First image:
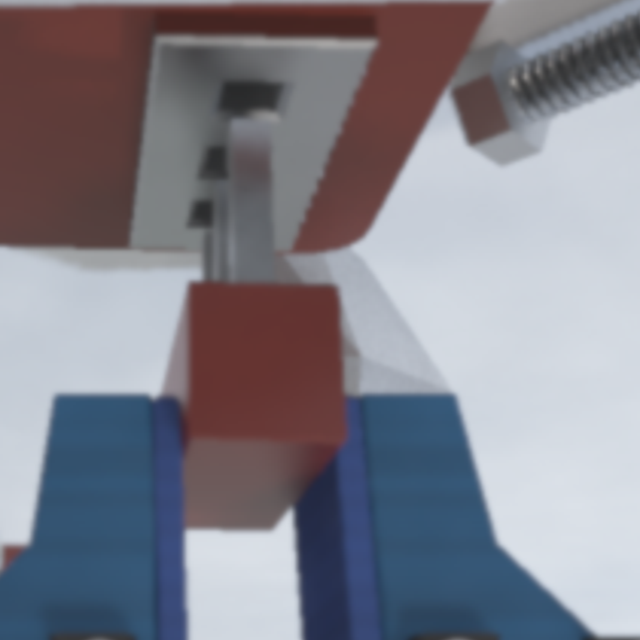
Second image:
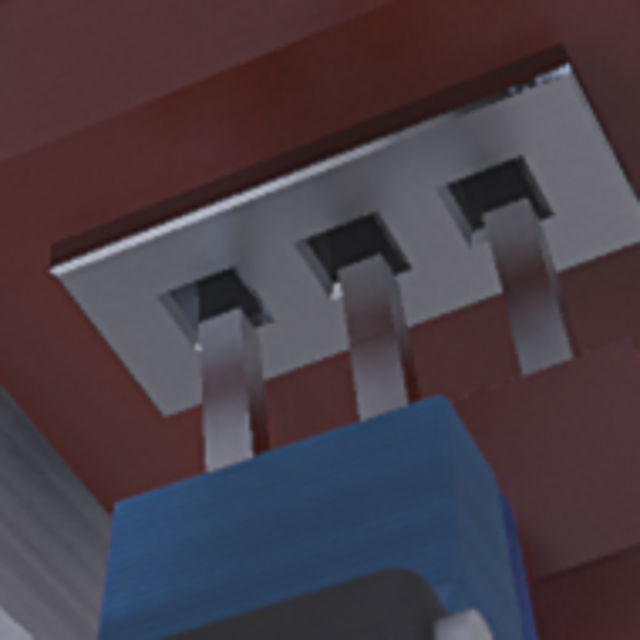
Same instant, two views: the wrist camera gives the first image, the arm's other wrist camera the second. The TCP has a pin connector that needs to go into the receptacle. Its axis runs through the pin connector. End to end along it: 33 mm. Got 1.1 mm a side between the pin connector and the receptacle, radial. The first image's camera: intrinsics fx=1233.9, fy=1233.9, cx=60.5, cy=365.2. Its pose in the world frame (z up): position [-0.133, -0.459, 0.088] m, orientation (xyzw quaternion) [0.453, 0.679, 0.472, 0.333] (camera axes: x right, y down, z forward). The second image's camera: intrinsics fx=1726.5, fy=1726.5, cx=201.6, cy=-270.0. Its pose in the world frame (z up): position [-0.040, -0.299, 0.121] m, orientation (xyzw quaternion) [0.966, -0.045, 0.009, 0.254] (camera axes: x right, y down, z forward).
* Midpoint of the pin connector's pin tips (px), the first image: (232, 187)
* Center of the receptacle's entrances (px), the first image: (234, 163)
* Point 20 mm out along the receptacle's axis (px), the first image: (238, 342)
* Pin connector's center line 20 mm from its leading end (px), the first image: (235, 368)
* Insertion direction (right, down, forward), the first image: [0.02, -0.94, 0.33]
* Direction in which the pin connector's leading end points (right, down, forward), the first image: [0.03, -0.94, 0.33]
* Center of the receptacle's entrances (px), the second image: (353, 256)
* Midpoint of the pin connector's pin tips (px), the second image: (368, 276)
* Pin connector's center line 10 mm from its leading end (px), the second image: (386, 383)
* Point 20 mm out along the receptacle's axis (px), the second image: (388, 477)
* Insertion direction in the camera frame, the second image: [-0.04, -0.49, 0.87]
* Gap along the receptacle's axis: 2.4 mm
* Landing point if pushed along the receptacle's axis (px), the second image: (364, 253)
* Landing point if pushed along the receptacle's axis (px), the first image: (231, 167)
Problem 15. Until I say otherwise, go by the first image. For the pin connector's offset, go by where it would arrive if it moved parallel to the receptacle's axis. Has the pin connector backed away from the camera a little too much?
Yes
